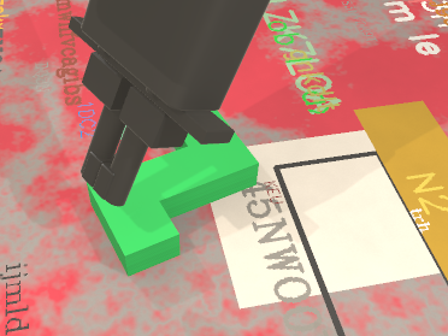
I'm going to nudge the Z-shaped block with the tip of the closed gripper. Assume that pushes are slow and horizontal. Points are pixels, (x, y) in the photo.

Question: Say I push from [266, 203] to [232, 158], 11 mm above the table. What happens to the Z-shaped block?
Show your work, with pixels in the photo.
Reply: In the photo, it goes mostly up.
The center of mass is at [174, 183].
The push's line passes right of the center of mass.
Pushing up, right of the center of mass, turns it counterclockwise.
Answer: It slides, and turns counterclockwise by about 25° (seen from above).
